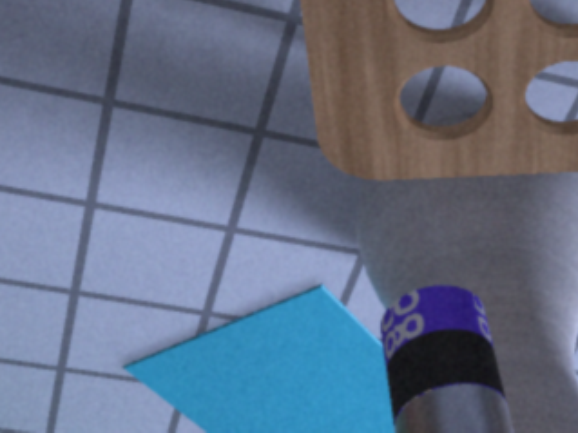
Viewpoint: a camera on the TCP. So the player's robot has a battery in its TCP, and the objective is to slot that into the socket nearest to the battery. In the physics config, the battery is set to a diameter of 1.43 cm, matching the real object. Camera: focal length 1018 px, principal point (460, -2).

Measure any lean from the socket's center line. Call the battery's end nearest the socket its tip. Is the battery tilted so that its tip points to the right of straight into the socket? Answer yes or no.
no
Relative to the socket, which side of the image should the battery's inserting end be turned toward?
Right
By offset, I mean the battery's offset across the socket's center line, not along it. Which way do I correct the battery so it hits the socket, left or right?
right
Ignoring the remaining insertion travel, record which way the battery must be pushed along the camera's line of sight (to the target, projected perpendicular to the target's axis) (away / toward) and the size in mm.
Away, 4 mm
